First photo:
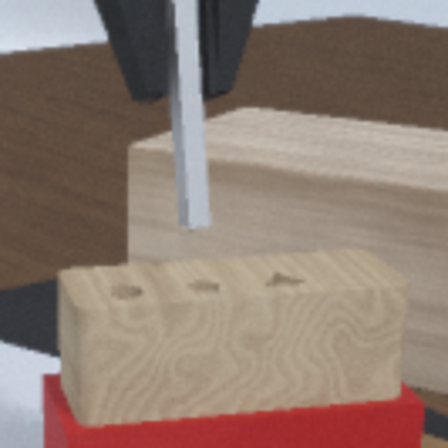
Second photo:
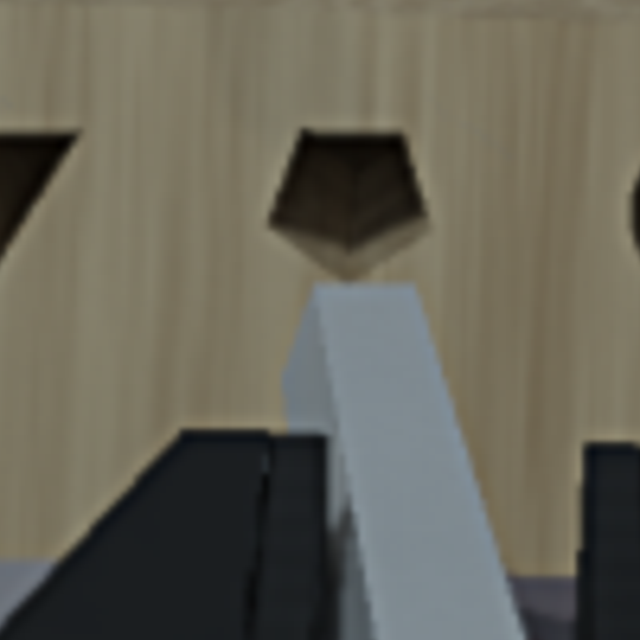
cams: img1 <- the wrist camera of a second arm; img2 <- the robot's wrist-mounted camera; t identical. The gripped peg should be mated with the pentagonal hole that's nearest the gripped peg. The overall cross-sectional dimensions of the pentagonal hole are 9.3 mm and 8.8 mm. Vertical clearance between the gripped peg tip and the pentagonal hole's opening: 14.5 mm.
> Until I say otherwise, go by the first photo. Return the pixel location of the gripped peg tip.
(196, 226)

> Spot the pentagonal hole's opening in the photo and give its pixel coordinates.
(203, 286)

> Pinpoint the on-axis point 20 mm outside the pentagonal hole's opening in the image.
(205, 208)

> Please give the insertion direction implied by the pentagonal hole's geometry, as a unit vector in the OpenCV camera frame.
[0.01, 0.94, 0.34]

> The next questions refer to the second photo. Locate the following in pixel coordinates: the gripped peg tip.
(362, 347)

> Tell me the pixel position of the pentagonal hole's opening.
(349, 201)

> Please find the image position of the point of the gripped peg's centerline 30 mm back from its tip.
(411, 570)

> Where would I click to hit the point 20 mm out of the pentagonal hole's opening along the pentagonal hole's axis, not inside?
(339, 299)

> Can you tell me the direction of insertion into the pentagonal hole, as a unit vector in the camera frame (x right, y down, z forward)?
[-0.01, -0.12, 0.99]

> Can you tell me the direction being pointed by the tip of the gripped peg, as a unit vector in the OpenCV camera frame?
[-0.10, -0.12, 0.99]

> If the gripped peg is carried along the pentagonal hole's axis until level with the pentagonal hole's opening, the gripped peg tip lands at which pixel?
(367, 272)

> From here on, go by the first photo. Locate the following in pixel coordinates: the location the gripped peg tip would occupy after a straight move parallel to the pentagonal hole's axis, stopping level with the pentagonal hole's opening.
(195, 281)

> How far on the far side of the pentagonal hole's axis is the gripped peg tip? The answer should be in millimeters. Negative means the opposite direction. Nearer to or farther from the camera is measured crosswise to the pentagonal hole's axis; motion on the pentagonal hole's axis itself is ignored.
3.5

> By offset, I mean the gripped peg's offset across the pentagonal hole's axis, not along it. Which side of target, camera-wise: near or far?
Far.

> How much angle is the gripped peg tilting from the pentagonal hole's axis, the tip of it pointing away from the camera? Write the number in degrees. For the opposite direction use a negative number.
1

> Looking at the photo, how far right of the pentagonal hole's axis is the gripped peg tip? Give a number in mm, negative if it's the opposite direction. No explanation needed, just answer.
-2.1
